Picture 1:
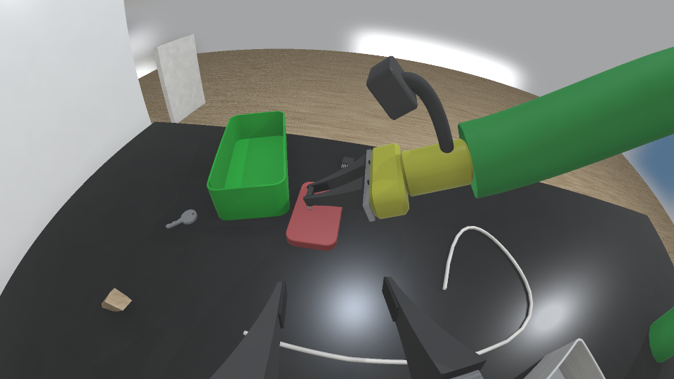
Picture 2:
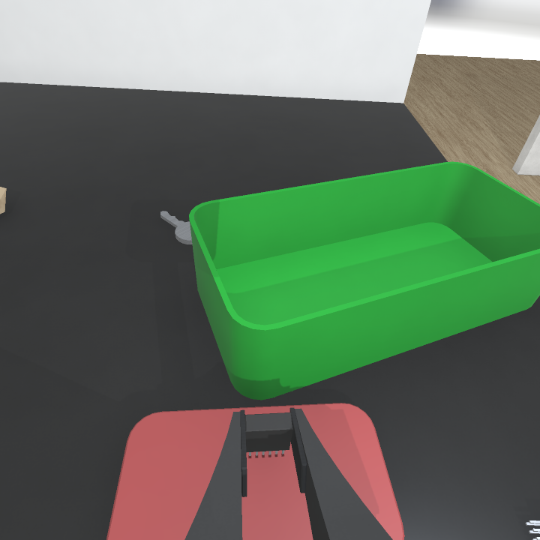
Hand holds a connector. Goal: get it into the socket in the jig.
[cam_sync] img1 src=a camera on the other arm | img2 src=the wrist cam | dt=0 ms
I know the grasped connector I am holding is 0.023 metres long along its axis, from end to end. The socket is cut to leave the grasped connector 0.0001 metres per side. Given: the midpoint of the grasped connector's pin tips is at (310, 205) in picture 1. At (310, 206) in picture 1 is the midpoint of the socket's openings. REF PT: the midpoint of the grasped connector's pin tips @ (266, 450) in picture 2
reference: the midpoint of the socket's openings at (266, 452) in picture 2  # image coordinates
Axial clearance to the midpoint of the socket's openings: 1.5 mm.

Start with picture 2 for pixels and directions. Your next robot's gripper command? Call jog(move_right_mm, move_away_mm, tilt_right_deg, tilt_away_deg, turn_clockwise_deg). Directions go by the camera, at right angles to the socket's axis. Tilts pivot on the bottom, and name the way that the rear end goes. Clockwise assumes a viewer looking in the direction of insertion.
jog(0.0, -0.1, 0, 0, 0)
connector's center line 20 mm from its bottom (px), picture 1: (309, 193)
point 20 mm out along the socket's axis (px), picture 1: (310, 194)
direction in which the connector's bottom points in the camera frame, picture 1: [-0.04, 0.74, 0.67]
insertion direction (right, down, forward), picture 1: [-0.04, 0.74, 0.67]
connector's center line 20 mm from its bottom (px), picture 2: (268, 426)
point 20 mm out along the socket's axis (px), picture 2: (268, 428)
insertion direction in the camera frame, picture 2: [-0.04, 0.75, 0.66]
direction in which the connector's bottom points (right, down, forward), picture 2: [-0.04, 0.75, 0.66]
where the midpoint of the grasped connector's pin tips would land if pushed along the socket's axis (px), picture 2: (266, 452)
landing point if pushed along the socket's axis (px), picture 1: (310, 206)

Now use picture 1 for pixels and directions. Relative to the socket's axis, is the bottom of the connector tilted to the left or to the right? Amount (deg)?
0.0°

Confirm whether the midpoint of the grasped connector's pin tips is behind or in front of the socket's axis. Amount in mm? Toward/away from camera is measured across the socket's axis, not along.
0.0 mm
